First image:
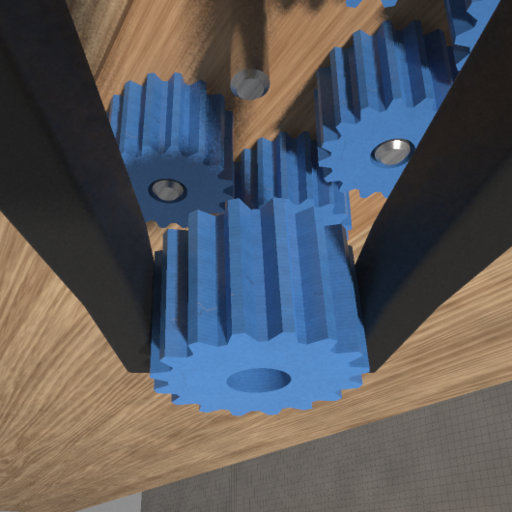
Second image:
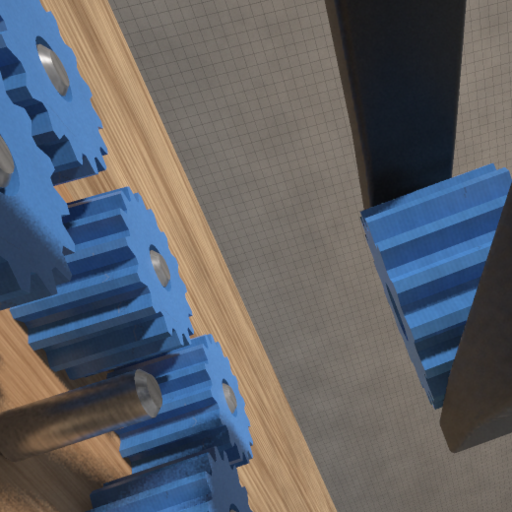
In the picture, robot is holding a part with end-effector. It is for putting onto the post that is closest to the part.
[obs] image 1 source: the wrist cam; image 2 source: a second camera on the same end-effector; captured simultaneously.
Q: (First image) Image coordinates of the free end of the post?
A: (250, 89)
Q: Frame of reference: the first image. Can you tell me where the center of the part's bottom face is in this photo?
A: (252, 262)
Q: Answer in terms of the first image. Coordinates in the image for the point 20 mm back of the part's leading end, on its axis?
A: (257, 360)
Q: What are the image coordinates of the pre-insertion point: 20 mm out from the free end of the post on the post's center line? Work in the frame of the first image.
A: (251, 165)
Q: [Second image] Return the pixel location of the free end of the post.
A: (154, 390)
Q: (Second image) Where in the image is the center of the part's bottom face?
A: (396, 312)
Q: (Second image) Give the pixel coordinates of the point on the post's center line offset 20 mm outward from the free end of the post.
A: (271, 353)
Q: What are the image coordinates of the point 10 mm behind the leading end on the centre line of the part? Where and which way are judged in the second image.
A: (449, 291)
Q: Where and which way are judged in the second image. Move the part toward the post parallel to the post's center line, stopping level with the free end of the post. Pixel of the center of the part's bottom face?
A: (152, 389)
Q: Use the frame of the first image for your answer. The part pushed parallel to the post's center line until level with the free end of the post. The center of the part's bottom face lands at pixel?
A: (250, 87)
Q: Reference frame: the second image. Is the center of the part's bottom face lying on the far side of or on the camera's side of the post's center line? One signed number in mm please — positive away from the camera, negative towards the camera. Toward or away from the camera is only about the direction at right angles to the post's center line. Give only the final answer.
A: -0.6
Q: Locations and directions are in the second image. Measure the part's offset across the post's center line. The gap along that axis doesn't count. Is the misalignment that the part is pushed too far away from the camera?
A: No
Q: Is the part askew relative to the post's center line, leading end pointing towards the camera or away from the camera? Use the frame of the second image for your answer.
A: away
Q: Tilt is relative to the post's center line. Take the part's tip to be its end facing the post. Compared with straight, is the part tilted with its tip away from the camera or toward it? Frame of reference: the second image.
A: It's tilted with its tip away from the camera.
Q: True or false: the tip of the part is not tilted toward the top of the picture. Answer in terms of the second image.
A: True
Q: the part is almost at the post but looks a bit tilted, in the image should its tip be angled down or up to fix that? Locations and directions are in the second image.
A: its tip should be angled up.
